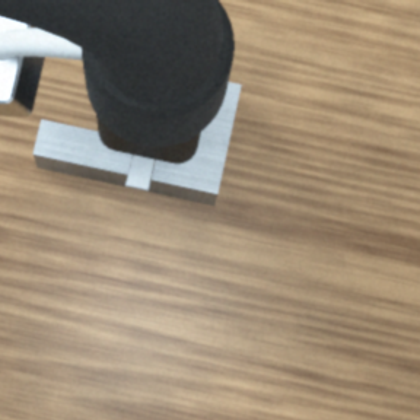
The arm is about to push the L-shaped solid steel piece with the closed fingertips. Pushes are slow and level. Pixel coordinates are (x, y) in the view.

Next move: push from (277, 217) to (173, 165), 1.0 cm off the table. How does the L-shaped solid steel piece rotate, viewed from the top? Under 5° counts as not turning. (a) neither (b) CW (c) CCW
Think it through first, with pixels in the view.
In the view, it goes mostly left.
The center of mass is at (154, 152).
The push's line passes through the center of mass.
Pushing left, through the center of mass, slides it with almost no turn.
Answer: a
